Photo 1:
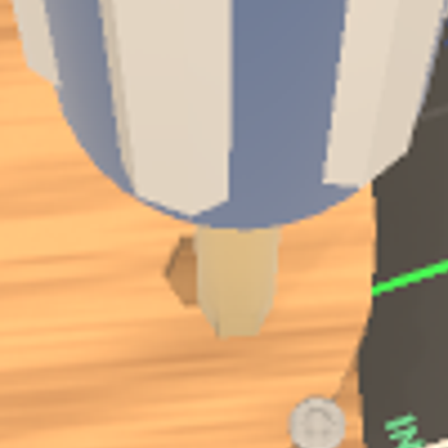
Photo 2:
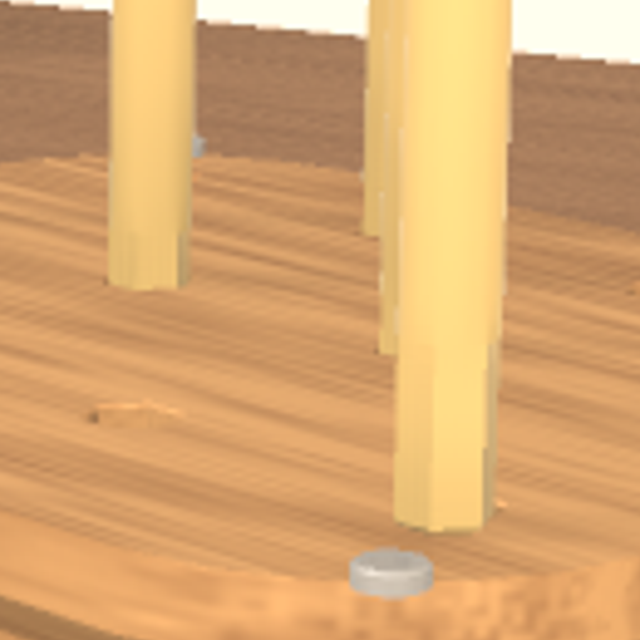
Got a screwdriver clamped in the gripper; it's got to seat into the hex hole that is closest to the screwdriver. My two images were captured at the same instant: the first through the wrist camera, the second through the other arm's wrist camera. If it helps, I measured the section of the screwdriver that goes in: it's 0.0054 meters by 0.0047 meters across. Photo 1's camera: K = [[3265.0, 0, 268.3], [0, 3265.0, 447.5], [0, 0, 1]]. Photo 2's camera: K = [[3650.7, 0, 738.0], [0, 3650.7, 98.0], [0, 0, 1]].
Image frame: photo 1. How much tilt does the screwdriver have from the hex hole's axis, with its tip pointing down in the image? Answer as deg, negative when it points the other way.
-0.1

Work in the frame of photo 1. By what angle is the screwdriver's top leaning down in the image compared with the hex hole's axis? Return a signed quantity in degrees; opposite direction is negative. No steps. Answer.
+0.1

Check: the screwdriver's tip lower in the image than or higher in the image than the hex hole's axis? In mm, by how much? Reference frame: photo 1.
Lower, 2.7 mm

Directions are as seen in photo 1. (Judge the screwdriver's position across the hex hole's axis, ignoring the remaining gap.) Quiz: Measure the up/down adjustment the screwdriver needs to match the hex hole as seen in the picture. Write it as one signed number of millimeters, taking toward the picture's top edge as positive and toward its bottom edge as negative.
+2.7 mm

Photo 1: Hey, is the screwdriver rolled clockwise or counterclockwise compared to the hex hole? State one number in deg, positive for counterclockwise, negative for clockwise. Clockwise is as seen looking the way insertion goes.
-2.6
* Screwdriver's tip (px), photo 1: (236, 305)
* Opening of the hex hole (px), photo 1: (203, 269)
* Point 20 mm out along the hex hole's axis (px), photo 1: (203, 209)
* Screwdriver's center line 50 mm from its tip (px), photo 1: (239, 143)
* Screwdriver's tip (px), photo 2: (443, 522)
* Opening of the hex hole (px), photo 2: (451, 506)
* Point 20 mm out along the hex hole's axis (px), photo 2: (464, 133)
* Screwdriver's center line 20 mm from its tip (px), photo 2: (455, 142)
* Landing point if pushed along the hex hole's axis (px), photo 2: (443, 525)
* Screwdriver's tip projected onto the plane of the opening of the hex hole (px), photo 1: (236, 305)
